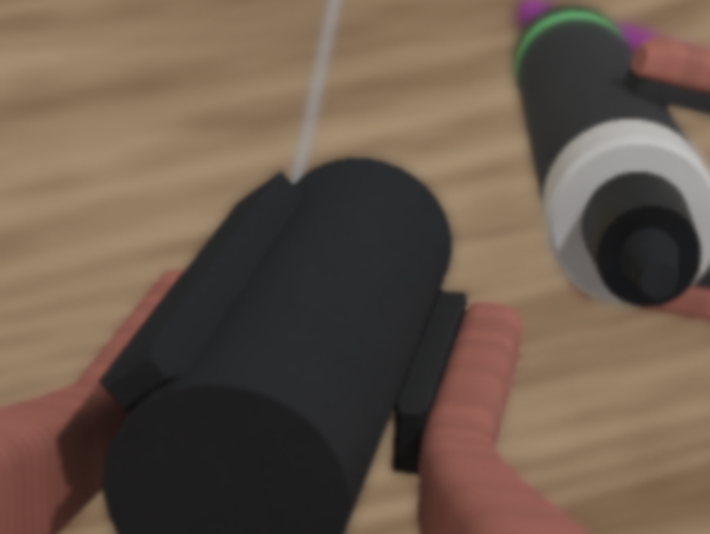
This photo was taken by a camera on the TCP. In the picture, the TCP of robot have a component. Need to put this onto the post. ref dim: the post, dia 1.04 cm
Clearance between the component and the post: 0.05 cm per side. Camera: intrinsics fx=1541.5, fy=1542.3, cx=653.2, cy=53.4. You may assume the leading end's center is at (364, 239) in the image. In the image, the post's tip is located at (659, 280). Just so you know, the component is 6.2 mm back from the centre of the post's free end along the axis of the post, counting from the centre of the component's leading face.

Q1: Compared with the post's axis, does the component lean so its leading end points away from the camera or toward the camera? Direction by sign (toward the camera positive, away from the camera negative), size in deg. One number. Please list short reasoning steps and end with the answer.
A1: Leading end at (364, 239)
30 mm back along its center line: (251, 449)
If it were straight, that would be at (336, 395)
The difference has a component of 44.3 px away from the camera
At about 16.13 px/mm, that's 44.3 / 16.13 = 2.7 mm
Its rear end leans asin(2.7 / 30) = 5° that way, so its leading end points toward the camera
So: 5
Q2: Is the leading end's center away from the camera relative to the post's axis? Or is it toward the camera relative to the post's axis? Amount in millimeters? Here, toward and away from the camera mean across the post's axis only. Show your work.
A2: Leading end at (364, 239), post at (659, 280)
Gap along the axis ≈ 6.2 mm
Pushed straight on, it lands at (368, 216)
Its miss has a component of 106.6 px toward the camera
Scale that way ≈ 11.64 px/mm
Offset = 106.6 / 11.64 = 9.2 mm
So: Toward, 9.2 mm
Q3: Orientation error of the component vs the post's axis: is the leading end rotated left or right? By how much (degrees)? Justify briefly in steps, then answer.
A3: Leading end at (364, 239)
30 mm back along its center line: (251, 449)
If it were straight, that would be at (336, 395)
The difference has a component of 94.9 px left
At about 17.55 px/mm, that's 94.9 / 17.55 = 5.4 mm
Its rear end leans asin(5.4 / 30) = 10° that way, so its leading end points right
So: Right, 10 deg
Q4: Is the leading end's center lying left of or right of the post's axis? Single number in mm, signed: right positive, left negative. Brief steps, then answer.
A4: Leading end at (364, 239), post at (659, 280)
Gap along the axis ≈ 6.2 mm
Pushed straight on, it lands at (368, 216)
Its miss has a component of 279.5 px left
Scale that way ≈ 12.22 px/mm
Offset = 279.5 / 12.22 = 22.9 mm
So: -22.9
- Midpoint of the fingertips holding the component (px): (345, 308)
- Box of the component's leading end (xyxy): [274, 155, 453, 320]
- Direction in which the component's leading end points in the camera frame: [0.04, -0.29, 0.95]
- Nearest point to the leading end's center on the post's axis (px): (669, 306)
